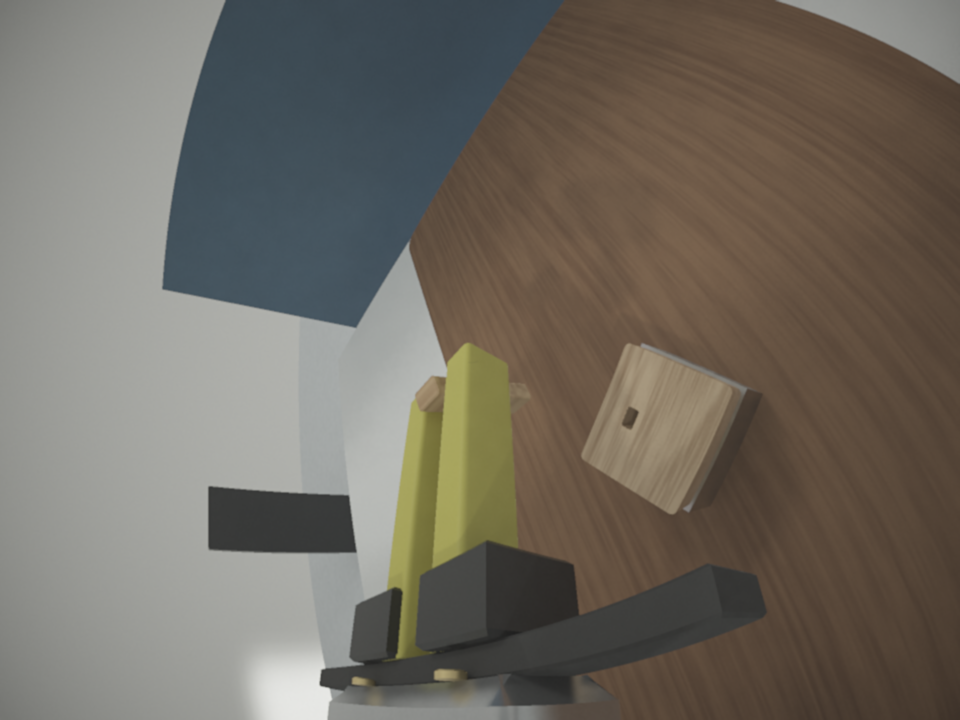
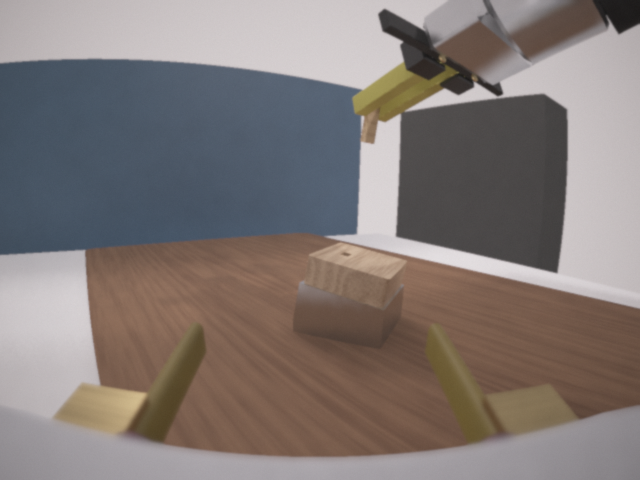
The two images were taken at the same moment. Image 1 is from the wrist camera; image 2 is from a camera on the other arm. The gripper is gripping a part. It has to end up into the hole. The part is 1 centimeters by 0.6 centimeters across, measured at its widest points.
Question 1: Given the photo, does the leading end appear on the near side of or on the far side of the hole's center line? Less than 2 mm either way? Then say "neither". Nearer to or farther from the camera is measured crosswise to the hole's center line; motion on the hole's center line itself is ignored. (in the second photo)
Far side
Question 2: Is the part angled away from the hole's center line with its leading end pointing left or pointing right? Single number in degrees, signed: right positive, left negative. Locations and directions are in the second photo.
1
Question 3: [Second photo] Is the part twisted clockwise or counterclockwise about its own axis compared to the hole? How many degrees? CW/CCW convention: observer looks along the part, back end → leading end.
Clockwise, 32 degrees
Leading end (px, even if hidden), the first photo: (518, 399)
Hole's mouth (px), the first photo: (630, 418)
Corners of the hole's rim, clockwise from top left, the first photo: (628, 405), (639, 411), (631, 430), (620, 425)
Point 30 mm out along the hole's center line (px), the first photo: (599, 418)
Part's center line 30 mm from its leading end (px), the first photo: (447, 395)
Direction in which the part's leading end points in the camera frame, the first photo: [0.73, 0.10, 0.68]
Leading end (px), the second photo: (367, 142)
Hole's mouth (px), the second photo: (346, 254)
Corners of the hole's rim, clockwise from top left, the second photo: (339, 254), (344, 252), (352, 254), (347, 256)
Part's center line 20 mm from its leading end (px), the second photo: (371, 116)
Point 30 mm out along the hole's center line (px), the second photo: (354, 214)
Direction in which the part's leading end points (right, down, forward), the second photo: [-0.16, 0.96, 0.22]
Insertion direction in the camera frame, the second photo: [-0.18, 0.96, 0.22]
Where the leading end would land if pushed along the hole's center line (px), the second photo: (345, 251)
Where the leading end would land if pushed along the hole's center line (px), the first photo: (630, 404)
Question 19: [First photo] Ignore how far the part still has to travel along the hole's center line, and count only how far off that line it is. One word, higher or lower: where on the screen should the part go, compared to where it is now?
lower
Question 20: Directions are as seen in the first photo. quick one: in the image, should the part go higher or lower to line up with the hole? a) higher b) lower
b
